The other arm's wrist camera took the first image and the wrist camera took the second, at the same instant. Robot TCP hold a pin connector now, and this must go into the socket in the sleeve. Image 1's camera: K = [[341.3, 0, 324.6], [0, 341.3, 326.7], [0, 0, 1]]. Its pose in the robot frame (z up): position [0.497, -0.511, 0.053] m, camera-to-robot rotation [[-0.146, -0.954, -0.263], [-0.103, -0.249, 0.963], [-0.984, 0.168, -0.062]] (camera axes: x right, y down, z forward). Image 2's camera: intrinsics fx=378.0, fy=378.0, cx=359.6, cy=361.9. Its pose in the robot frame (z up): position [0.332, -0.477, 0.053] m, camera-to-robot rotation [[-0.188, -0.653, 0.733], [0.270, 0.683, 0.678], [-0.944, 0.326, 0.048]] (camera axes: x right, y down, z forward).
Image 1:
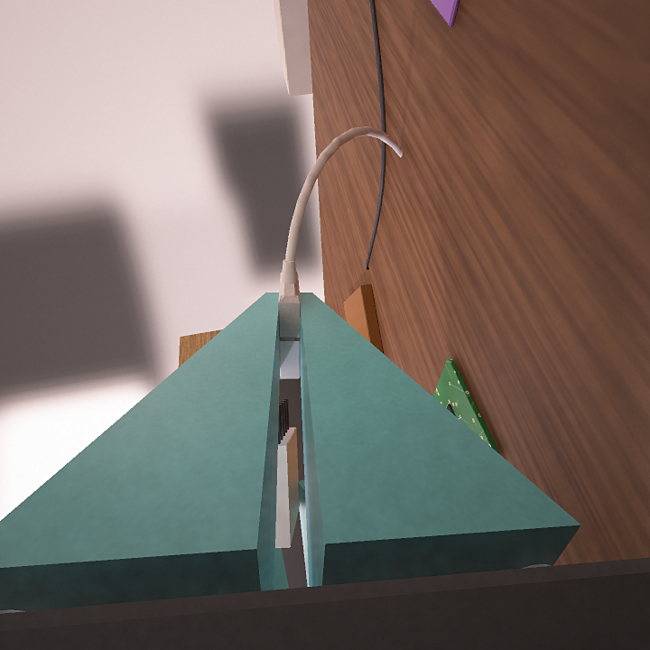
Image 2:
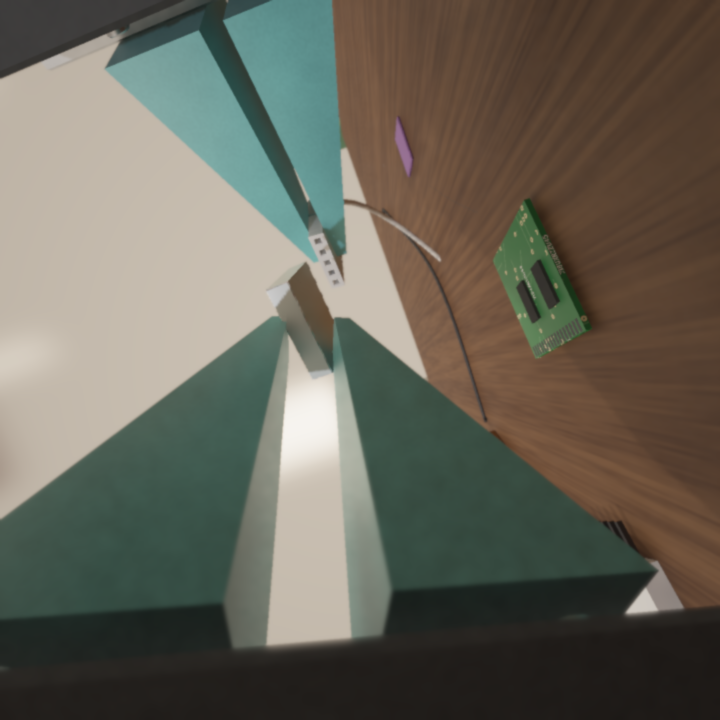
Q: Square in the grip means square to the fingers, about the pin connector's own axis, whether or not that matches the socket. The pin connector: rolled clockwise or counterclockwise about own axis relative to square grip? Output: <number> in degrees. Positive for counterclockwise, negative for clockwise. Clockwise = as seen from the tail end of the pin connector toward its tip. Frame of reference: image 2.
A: 26.0

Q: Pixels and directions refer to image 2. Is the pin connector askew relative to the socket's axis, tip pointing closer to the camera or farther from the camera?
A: farther

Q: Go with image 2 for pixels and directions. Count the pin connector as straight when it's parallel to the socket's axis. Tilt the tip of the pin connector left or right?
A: Left

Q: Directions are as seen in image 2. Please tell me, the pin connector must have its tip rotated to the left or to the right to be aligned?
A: To the left.

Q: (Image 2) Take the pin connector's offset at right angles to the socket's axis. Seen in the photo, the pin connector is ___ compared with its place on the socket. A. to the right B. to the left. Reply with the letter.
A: B

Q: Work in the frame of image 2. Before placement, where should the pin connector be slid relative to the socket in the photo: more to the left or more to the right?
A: It should be slid more to the right.

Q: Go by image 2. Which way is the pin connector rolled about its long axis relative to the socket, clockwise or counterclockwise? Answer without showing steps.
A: counterclockwise

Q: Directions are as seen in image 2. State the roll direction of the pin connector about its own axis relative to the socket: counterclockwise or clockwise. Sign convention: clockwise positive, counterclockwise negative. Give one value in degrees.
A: -6.6

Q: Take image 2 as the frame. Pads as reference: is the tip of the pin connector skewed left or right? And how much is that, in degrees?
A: right, 8.5°

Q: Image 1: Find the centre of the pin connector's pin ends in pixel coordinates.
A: [281, 402]

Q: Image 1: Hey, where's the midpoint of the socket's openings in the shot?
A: [289, 355]

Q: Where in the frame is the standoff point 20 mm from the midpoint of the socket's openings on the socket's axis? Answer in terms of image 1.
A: [290, 406]

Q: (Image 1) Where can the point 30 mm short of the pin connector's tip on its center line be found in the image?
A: [285, 497]

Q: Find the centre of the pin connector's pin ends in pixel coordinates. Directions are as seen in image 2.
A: [320, 294]

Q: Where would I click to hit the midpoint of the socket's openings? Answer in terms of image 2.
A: [327, 263]

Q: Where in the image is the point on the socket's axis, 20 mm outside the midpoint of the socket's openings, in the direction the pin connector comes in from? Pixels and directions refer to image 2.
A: [329, 301]

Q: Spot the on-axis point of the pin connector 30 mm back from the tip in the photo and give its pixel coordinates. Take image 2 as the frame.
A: [306, 322]

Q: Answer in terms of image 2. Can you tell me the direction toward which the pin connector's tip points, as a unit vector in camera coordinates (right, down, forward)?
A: [0.03, -0.42, 0.91]

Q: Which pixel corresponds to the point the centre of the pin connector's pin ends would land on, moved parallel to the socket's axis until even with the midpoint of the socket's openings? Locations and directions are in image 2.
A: [319, 262]

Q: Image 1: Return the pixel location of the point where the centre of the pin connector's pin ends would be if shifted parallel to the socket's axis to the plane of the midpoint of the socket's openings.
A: [280, 357]

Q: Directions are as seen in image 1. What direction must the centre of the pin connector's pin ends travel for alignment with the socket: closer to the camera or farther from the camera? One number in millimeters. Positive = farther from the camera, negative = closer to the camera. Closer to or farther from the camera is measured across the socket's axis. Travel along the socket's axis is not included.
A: 1.4
